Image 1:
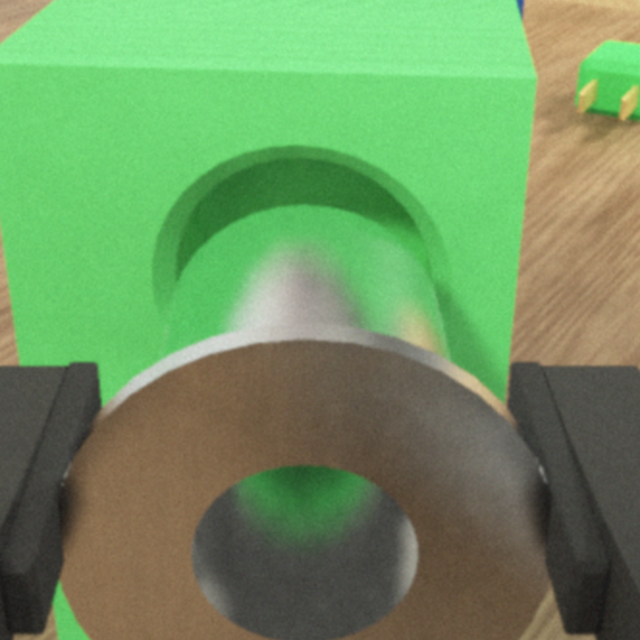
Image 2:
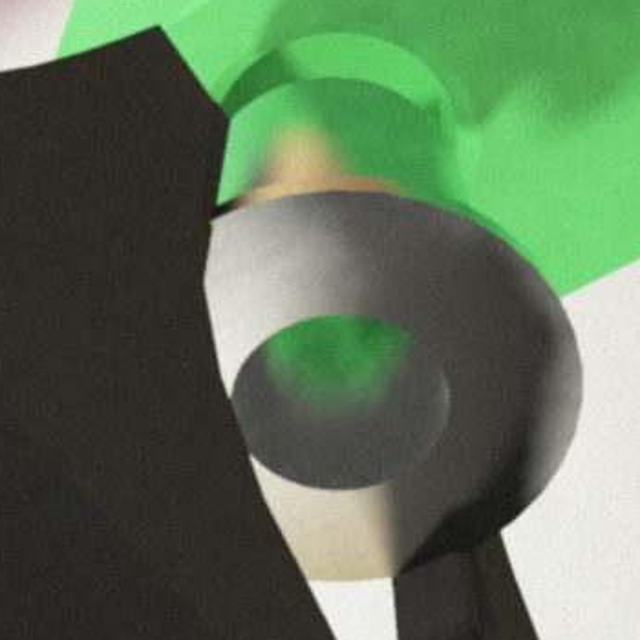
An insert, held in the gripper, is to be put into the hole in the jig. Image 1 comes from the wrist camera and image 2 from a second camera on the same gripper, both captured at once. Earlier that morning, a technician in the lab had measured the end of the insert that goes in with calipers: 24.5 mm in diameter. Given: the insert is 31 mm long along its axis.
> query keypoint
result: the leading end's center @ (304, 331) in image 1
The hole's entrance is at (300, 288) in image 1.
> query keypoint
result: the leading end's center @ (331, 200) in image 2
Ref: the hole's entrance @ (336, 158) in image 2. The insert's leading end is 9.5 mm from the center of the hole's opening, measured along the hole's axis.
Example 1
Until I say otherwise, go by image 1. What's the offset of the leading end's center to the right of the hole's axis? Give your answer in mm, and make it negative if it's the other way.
1.2
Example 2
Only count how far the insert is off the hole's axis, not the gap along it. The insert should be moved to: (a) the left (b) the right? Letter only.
a
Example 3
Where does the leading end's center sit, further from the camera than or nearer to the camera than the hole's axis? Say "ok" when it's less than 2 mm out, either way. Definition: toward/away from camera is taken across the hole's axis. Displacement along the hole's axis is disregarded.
ok
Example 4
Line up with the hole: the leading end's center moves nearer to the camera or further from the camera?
further
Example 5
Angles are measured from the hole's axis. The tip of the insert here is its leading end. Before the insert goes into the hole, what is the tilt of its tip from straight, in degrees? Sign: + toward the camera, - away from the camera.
-2°
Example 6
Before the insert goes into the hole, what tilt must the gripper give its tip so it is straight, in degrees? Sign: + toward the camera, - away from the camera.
+2°
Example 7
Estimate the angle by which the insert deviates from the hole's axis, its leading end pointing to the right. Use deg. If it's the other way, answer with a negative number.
-5
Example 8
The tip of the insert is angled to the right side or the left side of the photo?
It is angled to the left side.
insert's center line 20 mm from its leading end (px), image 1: (304, 461)
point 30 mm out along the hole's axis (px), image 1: (259, 472)
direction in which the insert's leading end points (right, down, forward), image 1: [0.00, -0.47, 0.88]
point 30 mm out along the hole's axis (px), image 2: (367, 346)
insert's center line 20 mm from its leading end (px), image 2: (336, 318)
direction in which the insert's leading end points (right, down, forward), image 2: [0.00, -0.47, 0.88]
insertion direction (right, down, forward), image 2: [-0.06, -0.54, 0.84]
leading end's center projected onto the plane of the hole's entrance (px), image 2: (324, 151)
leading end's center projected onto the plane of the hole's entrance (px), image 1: (314, 283)
